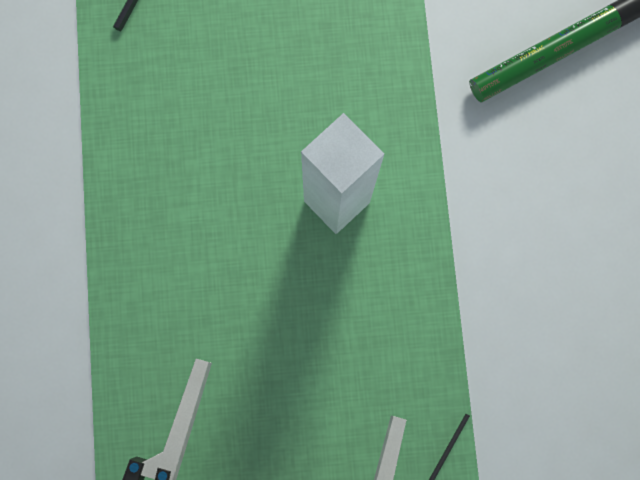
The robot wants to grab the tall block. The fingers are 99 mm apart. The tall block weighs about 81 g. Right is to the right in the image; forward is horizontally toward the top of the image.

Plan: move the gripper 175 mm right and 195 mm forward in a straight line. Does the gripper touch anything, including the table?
Yes.
